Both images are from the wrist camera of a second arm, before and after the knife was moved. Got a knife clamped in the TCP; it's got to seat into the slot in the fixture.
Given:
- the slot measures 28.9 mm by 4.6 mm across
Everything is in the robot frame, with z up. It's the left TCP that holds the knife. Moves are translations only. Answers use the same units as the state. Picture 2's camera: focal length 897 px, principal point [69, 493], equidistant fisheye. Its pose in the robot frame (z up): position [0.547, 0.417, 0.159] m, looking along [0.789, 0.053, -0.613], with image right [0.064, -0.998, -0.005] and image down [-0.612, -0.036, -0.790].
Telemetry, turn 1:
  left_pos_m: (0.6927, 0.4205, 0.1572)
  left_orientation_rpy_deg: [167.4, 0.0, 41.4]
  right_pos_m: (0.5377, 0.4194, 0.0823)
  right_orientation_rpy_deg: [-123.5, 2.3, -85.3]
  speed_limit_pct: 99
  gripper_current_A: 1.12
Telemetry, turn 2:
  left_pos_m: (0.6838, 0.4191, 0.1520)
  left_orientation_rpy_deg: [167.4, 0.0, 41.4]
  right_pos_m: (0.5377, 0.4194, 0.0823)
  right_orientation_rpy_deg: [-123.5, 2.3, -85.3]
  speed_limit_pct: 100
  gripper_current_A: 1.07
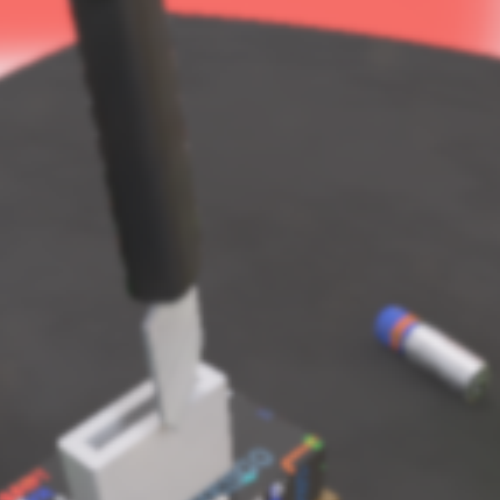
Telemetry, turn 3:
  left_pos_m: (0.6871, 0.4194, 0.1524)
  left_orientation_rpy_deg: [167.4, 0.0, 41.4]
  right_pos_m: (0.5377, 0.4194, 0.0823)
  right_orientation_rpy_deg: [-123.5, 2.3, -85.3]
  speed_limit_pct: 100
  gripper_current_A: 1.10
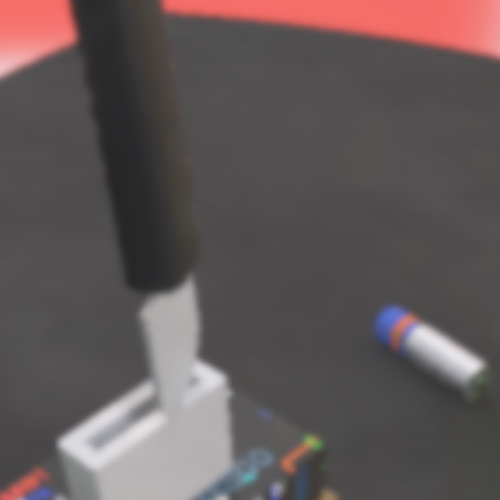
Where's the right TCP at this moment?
(0.5377, 0.4194, 0.0823)
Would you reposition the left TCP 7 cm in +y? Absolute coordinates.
(0.6871, 0.4894, 0.1524)
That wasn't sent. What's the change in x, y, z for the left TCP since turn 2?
(0.0033, 0.0003, 0.0004)
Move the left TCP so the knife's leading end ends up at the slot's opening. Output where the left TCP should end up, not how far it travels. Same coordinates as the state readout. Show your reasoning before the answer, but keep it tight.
Now at (0.6871, 0.4194, 0.1524)
Move by (-0.0023, 0.0080, -0.0021)
x: 0.6871 - 0.0023 = 0.6848
y: 0.4194 + 0.0080 = 0.4274
z: 0.1524 - 0.0021 = 0.1503
Final answer: (0.6848, 0.4274, 0.1503)
